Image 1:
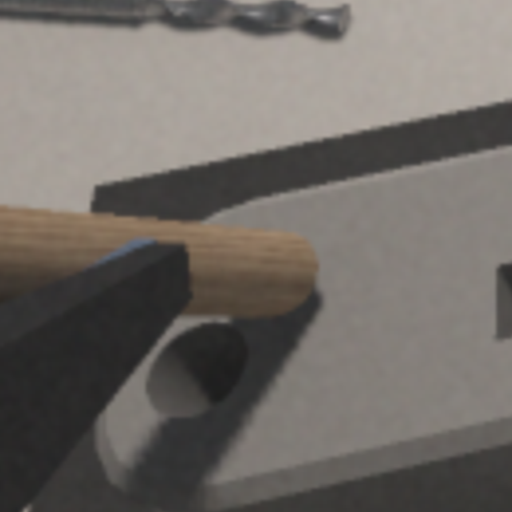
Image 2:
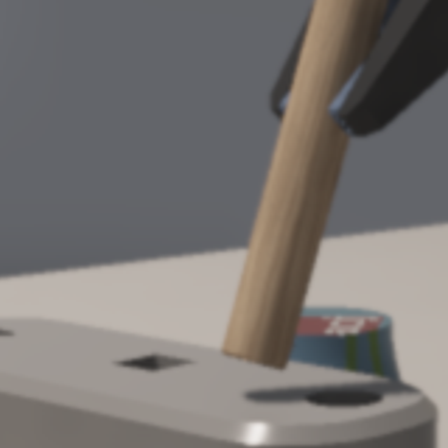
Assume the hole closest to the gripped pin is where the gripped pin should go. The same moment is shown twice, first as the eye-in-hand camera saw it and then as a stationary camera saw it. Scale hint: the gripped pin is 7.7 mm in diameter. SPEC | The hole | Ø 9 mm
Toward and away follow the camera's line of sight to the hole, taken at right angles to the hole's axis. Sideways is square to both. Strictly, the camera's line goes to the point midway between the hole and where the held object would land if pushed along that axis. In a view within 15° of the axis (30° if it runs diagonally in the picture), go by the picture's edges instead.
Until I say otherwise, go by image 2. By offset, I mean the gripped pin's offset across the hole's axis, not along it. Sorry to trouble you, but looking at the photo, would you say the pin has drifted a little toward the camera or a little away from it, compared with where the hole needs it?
away
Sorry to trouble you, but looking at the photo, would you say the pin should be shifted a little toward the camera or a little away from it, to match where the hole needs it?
toward
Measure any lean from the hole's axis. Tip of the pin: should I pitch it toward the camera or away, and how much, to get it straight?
Away, 12°
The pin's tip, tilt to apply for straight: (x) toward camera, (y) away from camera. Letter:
y
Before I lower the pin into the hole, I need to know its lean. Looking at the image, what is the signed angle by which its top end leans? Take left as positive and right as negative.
-16°
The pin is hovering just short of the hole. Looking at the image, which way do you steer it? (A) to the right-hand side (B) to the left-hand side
A
